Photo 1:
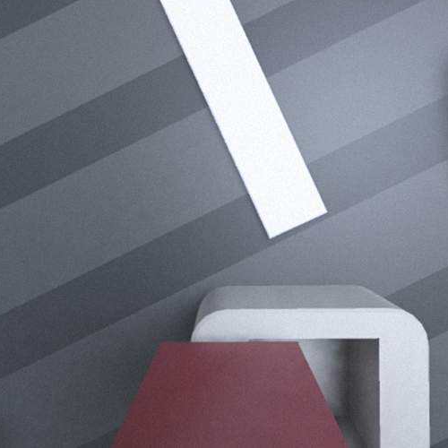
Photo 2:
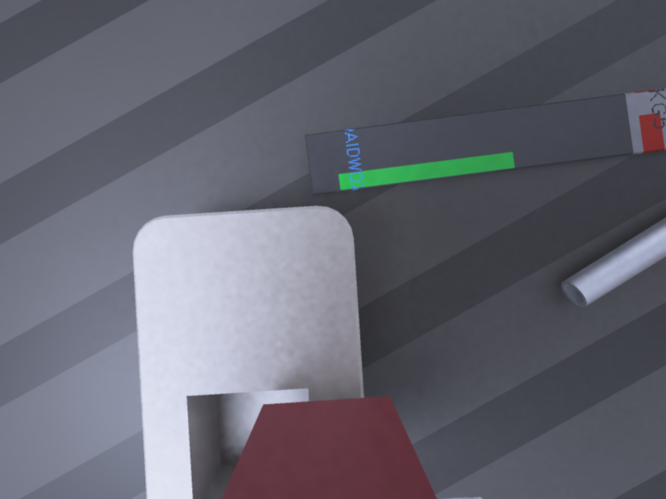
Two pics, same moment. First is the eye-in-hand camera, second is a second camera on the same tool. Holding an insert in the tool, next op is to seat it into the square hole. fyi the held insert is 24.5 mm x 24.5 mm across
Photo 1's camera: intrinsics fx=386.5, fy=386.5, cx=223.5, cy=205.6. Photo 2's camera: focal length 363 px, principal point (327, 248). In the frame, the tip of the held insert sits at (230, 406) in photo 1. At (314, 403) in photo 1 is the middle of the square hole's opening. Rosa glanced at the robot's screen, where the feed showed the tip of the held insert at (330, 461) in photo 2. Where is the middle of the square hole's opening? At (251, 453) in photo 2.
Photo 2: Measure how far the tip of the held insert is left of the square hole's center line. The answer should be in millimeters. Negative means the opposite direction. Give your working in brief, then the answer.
Tip at (330, 461), square hole at (251, 453)
Gap along the axis ≈ 2.8 mm
Pushed straight in, it lands at (330, 453)
Its miss has a component of 78.1 px right
Scale that way ≈ 4.94 px/mm
Offset = 78.1 / 4.94 = 15.8 mm
Answer: -15.8
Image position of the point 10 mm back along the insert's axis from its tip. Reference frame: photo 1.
(230, 440)
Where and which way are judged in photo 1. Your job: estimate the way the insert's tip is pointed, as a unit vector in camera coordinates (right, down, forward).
[0.01, -0.02, 1.00]
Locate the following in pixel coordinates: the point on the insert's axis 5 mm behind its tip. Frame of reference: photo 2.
(330, 477)
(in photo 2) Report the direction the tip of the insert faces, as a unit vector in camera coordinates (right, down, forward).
[0.00, 0.03, 1.00]
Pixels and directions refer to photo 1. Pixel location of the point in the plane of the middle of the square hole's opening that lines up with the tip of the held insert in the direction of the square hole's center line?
(229, 398)
